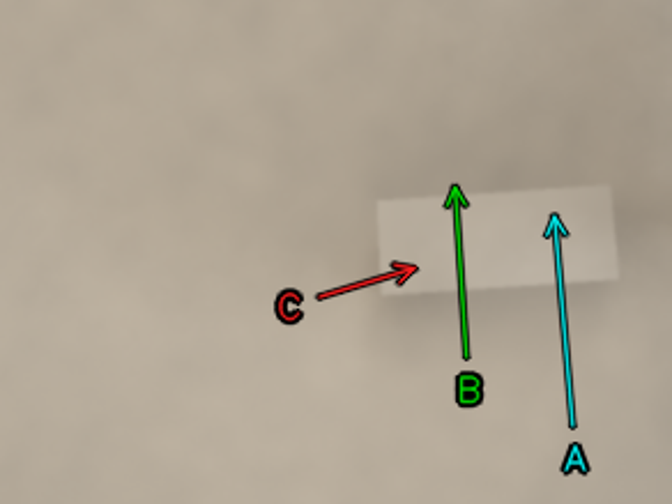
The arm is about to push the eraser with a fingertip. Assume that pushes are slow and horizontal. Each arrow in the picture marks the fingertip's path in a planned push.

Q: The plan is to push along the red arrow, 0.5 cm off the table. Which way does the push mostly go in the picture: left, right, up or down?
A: right

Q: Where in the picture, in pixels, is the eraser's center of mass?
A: (495, 240)

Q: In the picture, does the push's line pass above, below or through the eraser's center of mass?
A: Through it

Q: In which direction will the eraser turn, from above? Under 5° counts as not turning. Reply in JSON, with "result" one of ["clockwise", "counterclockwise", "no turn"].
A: {"result": "no turn"}
